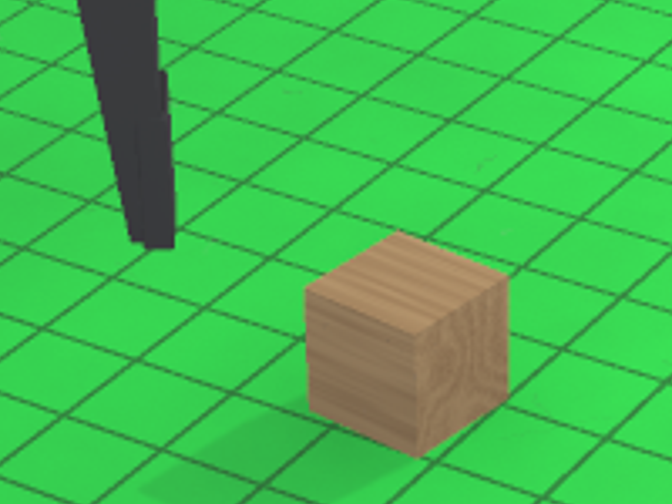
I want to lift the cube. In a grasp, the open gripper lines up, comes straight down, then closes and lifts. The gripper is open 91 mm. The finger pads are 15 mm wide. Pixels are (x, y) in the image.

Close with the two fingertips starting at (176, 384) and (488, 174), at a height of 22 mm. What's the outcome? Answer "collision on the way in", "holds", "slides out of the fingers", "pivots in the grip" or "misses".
holds
